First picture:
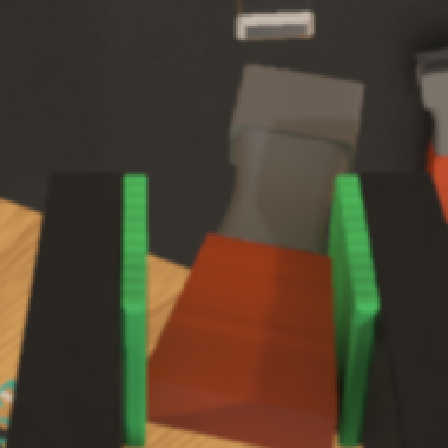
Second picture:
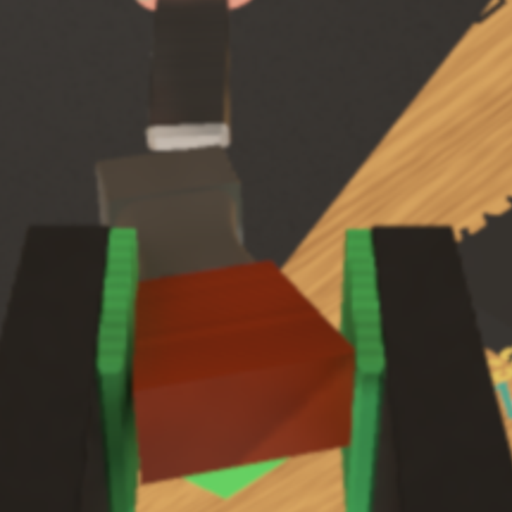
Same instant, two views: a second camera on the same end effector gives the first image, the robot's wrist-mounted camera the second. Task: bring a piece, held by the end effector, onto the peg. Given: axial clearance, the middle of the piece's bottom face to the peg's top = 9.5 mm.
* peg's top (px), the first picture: (275, 30)
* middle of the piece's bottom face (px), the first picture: (302, 93)
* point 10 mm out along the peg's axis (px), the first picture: (281, 78)
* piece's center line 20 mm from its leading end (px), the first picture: (274, 233)
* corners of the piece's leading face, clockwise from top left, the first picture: (245, 61), (364, 81), (359, 124), (244, 104)
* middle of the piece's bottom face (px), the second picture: (161, 184)
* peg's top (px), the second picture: (187, 142)
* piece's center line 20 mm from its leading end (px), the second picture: (197, 280)
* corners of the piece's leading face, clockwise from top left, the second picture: (95, 160), (221, 142), (224, 207), (101, 225)
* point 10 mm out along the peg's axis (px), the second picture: (185, 203)
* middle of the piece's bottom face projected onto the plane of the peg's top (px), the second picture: (164, 127)
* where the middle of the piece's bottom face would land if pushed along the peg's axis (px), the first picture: (296, 47)
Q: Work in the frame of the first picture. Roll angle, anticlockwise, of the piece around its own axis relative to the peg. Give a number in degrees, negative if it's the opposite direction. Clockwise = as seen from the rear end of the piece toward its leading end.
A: -3
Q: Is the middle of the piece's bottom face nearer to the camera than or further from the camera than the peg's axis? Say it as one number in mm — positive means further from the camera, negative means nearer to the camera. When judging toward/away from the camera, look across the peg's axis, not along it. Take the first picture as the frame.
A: 3.0
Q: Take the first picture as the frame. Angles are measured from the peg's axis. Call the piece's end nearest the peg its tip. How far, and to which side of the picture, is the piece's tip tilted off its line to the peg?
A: 15° to the right
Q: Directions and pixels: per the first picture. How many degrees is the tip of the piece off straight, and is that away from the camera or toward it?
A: 13°, toward the camera
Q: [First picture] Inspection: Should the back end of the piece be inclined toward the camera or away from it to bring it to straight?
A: The back end should be inclined 13° toward the camera.
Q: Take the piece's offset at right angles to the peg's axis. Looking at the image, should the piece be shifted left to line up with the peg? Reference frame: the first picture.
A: Yes
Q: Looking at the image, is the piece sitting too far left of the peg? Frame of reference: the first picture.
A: No
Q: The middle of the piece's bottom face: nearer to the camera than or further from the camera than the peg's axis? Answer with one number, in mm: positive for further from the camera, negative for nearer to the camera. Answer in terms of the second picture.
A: -2.4
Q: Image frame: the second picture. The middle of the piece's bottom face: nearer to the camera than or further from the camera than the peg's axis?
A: nearer
